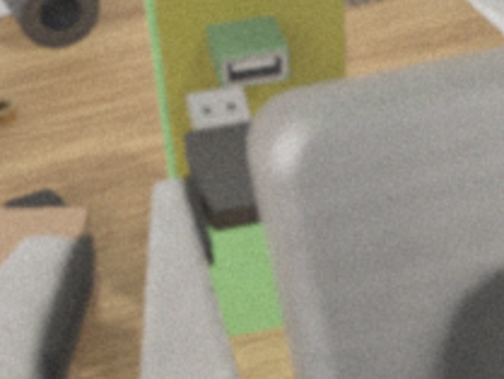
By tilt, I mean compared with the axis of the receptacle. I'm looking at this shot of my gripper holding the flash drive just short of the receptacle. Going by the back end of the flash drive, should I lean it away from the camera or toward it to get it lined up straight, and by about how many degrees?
Toward the camera, 15°
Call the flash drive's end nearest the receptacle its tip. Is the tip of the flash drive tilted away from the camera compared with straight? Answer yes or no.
no
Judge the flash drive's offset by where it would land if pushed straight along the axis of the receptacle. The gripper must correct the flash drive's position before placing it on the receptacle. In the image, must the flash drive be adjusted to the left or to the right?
To the right
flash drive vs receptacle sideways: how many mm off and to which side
10.5 mm, left
